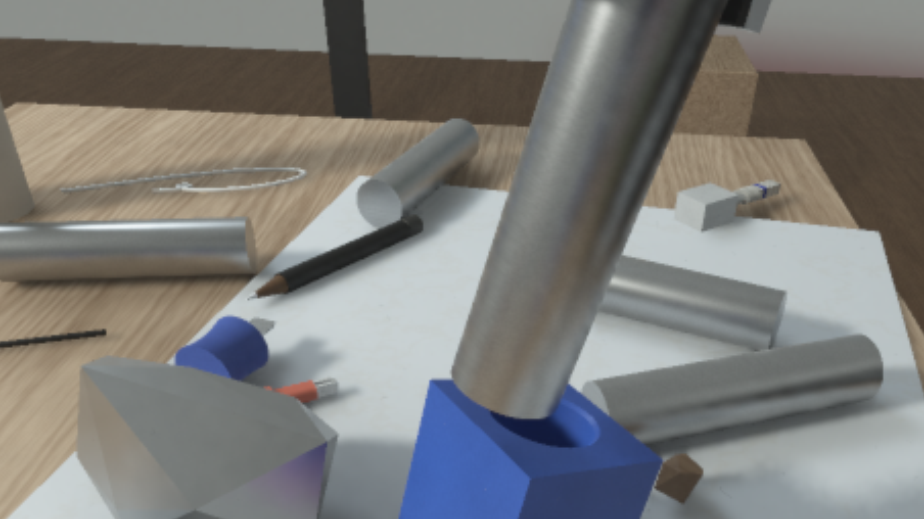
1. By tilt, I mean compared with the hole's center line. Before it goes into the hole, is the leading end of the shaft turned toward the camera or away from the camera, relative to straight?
away
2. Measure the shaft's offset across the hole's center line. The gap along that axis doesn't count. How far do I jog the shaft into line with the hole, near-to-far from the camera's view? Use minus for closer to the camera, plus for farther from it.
+16 mm
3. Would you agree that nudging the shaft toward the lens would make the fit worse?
Yes
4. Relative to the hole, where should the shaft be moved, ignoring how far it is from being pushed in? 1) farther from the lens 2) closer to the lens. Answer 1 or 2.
1
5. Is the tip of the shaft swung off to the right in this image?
No.
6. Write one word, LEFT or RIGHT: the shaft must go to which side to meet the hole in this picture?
RIGHT
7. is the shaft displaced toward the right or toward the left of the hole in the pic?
toward the left
